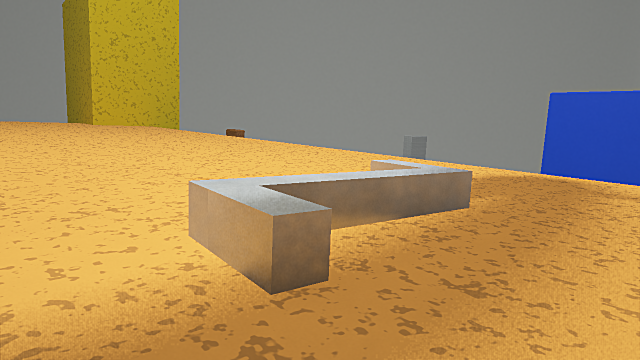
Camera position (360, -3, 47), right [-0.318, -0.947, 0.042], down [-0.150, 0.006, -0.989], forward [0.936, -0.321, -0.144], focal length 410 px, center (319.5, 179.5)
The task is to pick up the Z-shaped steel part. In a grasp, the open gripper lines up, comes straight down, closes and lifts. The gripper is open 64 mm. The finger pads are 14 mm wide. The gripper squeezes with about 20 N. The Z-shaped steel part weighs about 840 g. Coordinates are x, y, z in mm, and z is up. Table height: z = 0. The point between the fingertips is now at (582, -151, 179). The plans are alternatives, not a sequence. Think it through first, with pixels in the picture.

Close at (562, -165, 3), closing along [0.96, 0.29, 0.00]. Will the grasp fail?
Open fingertips: (423, 191) and (516, 211)
Their height above the table: 3 mm
Way in: a finger hits the Z-shaped steel part at (409, 163).
Answer: Yes

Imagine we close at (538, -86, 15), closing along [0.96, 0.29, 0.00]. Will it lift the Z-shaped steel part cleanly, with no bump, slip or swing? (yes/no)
Open fingertips: (325, 180) and (414, 201)
Their height above the table: 15 mm
Way in: clear.
The fingers overlap it by 7 mm from their tips.
Width at the pads: 19 mm
Once gripped, the pads press on it head-on.
Weight: about 840 g
Center of mass: (357, 197), 2 mm horizontally from the middle of where it's gripped
The pads can hold that.
Answer: yes
